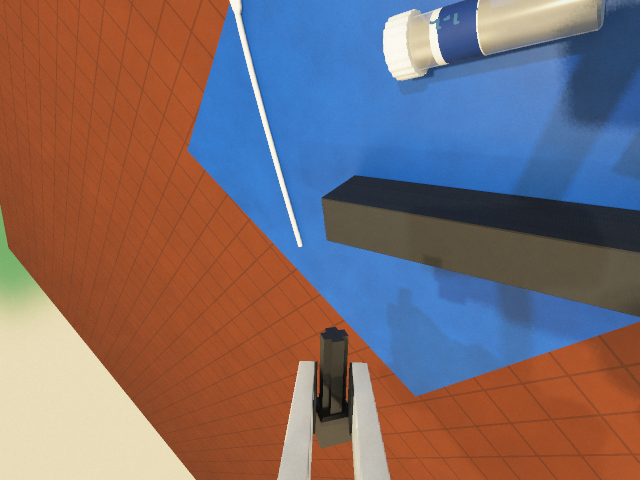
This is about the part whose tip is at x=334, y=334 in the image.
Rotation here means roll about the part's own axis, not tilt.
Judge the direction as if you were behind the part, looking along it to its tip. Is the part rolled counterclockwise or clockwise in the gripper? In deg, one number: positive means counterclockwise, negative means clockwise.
-19
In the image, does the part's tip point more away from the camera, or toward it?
Toward
